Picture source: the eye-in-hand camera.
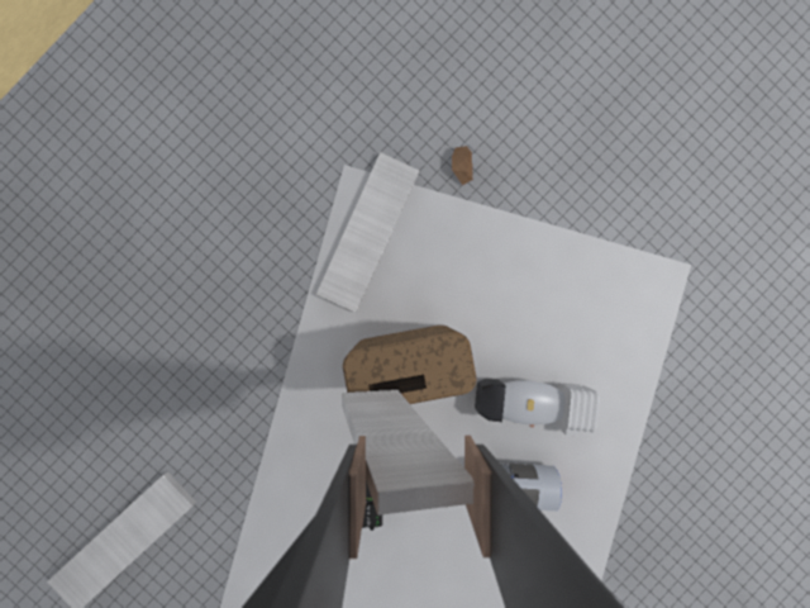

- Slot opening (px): x=397, y=386
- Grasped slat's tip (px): x=370, y=397
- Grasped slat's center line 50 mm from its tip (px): x=391, y=434
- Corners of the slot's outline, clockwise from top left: x=368, y=384, x=424, y=374, x=426, y=388, x=370, y=399
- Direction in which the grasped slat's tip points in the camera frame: [-0.23, -0.07, 0.97]
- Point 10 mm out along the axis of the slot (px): x=397, y=390
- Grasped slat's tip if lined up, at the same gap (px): x=397, y=389
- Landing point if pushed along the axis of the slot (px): x=370, y=395
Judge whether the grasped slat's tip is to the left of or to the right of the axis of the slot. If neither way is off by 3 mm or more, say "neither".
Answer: Left
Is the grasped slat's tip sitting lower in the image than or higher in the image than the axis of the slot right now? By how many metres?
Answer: Lower, 0.004 m
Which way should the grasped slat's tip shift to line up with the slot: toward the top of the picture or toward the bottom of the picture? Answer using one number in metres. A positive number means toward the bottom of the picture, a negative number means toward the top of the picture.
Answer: -0.004
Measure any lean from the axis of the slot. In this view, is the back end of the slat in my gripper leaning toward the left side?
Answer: No
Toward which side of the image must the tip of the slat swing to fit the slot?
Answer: Right
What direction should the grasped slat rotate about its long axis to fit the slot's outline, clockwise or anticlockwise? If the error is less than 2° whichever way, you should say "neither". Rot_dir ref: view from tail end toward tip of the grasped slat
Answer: Anticlockwise
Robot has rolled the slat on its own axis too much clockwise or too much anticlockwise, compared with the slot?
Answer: clockwise
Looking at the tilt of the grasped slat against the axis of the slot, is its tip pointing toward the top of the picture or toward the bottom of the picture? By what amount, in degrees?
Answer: Up, 3°
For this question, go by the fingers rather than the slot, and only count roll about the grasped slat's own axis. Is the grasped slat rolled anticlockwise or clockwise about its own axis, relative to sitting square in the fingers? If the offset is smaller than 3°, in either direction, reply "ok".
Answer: ok
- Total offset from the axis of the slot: 0.014 m
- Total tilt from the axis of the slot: 13°
